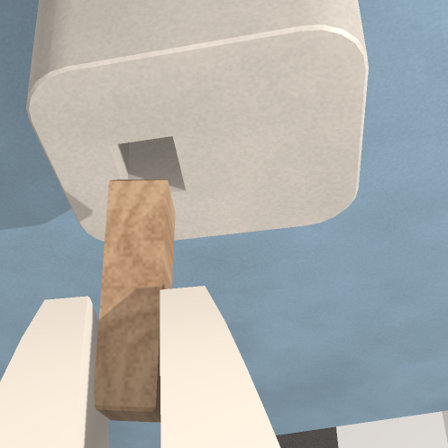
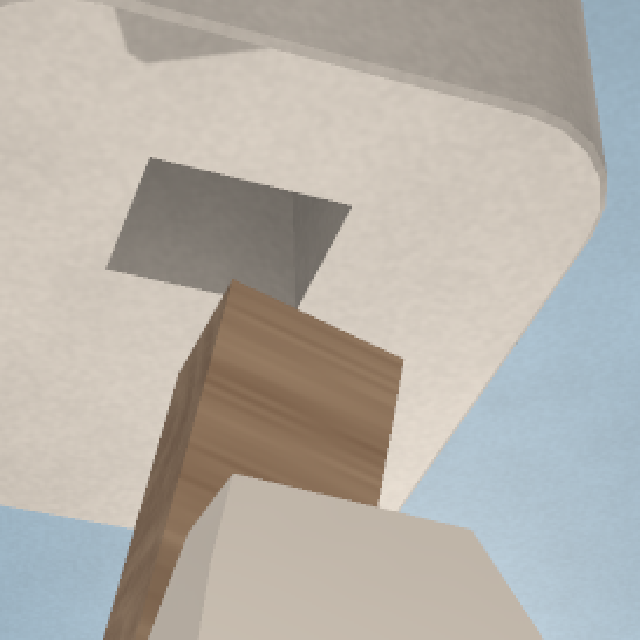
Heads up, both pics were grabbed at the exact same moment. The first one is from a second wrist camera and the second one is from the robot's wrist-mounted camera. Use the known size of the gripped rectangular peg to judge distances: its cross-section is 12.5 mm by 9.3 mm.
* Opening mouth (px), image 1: [148, 168]
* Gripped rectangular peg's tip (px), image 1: [143, 195]
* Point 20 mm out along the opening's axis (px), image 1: [146, 264]
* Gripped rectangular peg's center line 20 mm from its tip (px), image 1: [136, 311]
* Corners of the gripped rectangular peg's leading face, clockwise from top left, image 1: [113, 179], [164, 178], [172, 209], [125, 209]
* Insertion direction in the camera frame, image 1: [0.03, -0.90, 0.44]
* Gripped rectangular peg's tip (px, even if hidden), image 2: [290, 360]
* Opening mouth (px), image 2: [226, 238]
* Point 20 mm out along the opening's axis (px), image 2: [228, 474]
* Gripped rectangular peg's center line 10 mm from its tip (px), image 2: [266, 464]
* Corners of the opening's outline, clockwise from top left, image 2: [149, 157], [352, 205], [296, 311], [105, 269]
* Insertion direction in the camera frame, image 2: [-0.01, -0.87, 0.49]
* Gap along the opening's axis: 9 mm
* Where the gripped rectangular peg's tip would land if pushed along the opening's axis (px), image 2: [287, 255]
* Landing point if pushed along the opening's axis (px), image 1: [144, 151]

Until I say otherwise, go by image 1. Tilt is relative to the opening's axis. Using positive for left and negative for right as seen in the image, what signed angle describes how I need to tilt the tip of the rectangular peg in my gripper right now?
2°

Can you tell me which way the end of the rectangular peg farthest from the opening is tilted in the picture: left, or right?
Left

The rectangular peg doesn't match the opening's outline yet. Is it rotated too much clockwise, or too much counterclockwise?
It's rotated too much clockwise.

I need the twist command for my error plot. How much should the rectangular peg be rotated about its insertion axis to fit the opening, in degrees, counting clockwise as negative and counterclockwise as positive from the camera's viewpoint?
5°

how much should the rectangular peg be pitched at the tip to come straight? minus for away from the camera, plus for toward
-13°

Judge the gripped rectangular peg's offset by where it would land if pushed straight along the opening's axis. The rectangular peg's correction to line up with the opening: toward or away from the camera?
Away

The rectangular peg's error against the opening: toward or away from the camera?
Toward

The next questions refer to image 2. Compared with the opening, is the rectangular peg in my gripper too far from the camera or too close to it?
It's too far from the camera.
